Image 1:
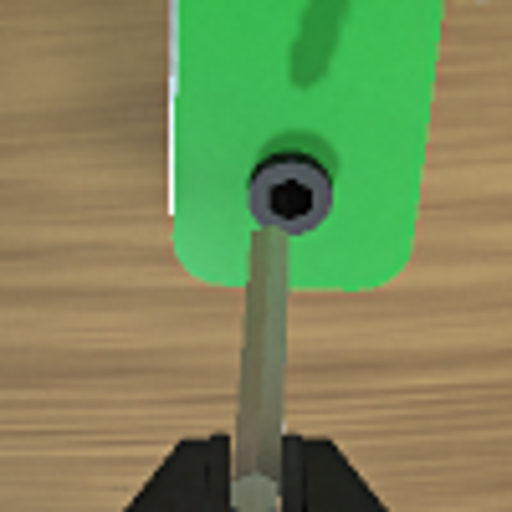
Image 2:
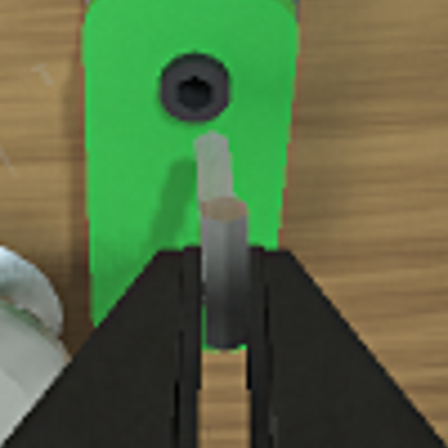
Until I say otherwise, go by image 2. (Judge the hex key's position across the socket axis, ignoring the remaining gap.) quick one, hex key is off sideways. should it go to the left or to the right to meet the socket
to the left
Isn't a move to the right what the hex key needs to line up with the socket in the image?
No
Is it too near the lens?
No
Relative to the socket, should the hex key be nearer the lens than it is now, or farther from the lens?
Nearer
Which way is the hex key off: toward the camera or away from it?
Away from the camera, 1 mm.
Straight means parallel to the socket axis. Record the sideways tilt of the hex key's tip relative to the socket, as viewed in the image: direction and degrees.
Left, 2°
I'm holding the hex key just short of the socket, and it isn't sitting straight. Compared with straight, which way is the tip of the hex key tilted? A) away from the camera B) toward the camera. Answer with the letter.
A
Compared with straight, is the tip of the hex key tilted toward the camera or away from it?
The tip is tilted 8° away from the camera.
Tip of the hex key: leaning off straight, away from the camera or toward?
Away
